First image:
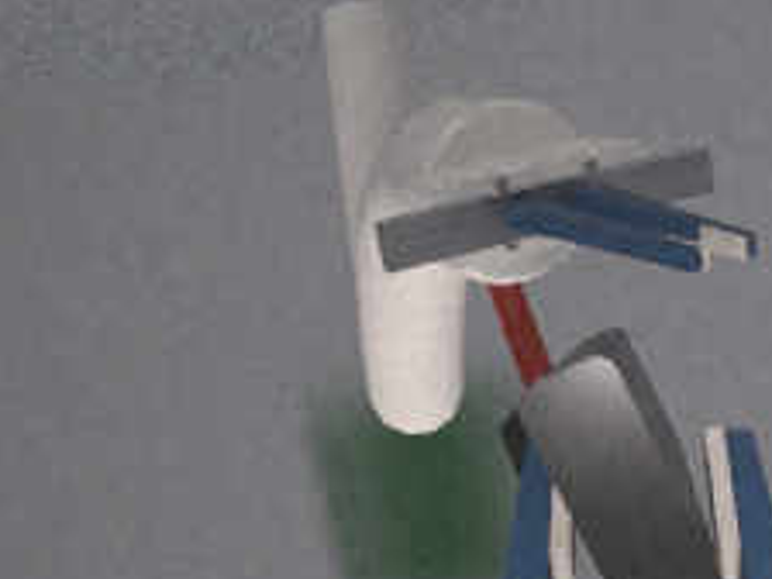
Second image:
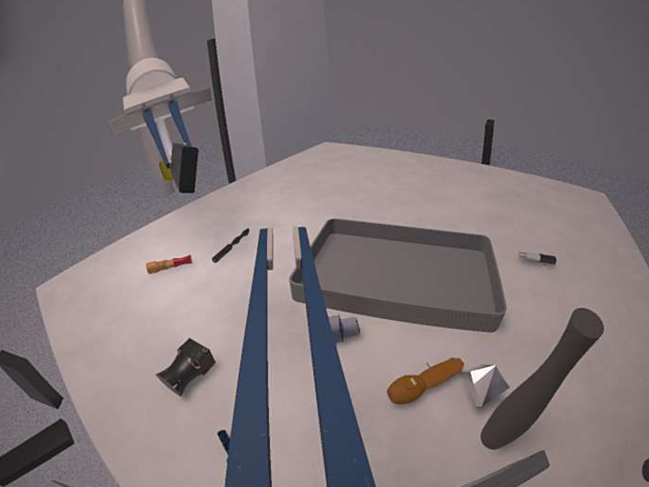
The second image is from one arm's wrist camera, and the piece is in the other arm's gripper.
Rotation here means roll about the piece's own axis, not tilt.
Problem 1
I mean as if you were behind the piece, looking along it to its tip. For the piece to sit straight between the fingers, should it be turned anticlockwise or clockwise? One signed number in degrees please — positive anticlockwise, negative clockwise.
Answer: -24
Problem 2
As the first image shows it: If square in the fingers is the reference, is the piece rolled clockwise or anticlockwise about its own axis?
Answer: anticlockwise
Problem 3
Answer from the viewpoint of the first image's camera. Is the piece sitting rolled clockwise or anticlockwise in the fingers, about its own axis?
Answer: anticlockwise
